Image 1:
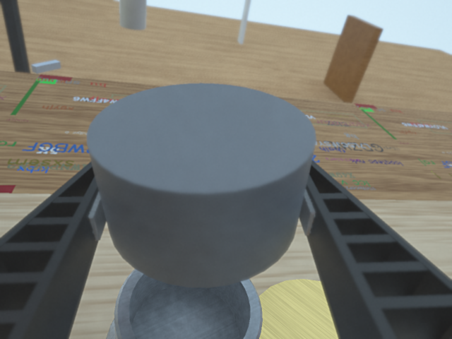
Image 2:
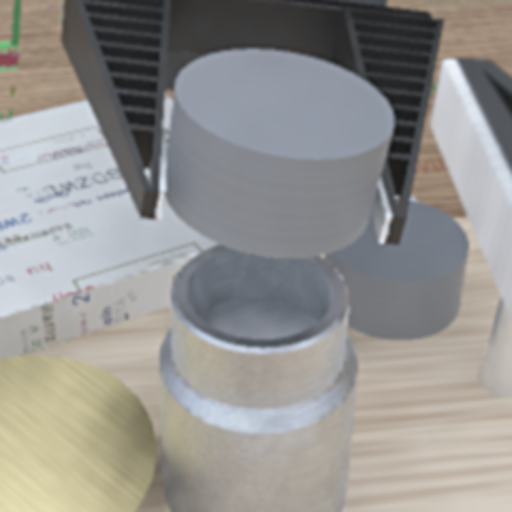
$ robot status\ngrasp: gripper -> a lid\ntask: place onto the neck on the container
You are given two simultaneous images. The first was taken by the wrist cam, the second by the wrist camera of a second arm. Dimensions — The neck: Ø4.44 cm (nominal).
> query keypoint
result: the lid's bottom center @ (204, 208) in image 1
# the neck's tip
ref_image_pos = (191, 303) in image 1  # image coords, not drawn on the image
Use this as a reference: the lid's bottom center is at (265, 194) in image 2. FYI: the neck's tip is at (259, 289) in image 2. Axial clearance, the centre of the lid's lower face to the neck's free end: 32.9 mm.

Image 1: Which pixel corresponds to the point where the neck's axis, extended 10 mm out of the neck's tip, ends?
(195, 283)
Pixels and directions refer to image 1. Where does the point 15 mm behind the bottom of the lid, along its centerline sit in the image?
(204, 160)
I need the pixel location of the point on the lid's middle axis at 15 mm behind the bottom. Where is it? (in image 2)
(276, 138)
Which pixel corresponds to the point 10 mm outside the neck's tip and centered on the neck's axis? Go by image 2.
(260, 257)
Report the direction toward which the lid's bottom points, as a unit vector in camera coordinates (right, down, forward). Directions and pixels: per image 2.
[-0.13, 0.86, 0.50]
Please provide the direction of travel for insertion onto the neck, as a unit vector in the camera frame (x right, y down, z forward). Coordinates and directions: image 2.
[0.01, 0.87, 0.50]
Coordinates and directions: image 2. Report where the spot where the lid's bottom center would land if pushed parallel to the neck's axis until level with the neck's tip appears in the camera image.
(262, 306)
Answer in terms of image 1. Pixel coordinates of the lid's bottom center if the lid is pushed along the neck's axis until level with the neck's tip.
(191, 284)
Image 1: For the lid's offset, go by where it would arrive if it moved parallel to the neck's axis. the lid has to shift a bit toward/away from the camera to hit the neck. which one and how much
toward, 6.5 mm
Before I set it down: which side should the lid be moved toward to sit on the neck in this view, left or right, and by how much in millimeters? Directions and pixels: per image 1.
Right, 1.2 millimeters
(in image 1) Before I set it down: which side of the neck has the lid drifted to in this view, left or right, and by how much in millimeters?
Left, 1.2 millimeters
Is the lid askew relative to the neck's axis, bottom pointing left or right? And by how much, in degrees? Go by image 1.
7.9 degrees right
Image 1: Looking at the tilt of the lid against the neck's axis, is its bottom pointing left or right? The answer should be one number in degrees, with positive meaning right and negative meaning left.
7.9
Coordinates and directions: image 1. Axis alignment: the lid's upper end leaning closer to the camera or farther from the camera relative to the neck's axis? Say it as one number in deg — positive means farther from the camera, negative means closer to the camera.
-0.7
